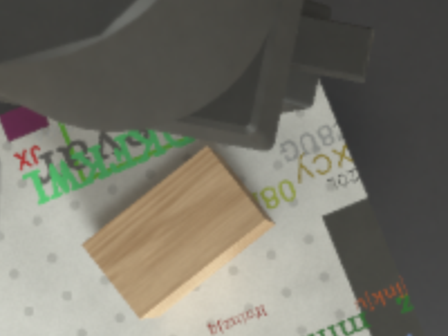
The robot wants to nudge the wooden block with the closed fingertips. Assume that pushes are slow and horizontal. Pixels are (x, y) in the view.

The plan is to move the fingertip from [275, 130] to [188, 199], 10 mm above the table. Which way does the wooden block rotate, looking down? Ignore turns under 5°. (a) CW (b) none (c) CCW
c
